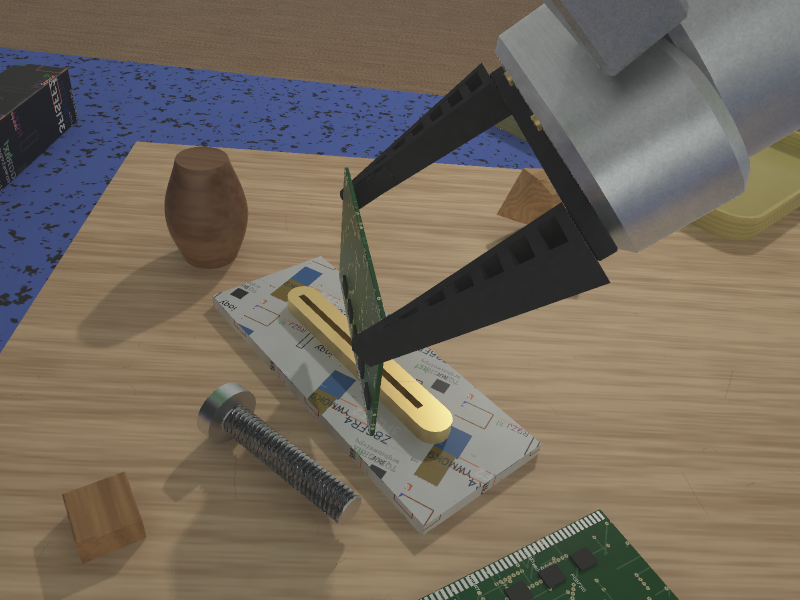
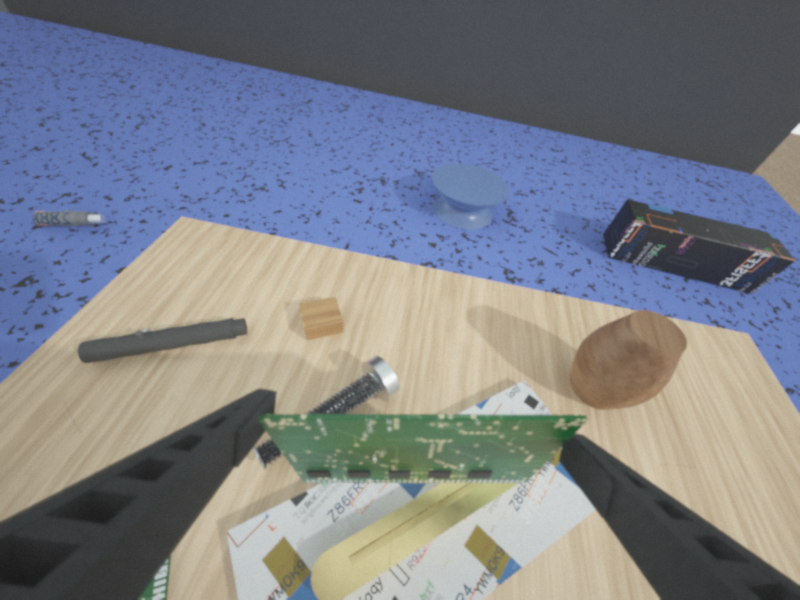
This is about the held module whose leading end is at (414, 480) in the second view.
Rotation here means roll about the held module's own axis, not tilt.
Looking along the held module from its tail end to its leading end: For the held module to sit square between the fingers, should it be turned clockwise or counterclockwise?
clockwise

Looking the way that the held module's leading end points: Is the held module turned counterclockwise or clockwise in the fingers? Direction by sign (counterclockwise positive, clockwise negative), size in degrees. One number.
+6

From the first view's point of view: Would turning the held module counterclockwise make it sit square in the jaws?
no
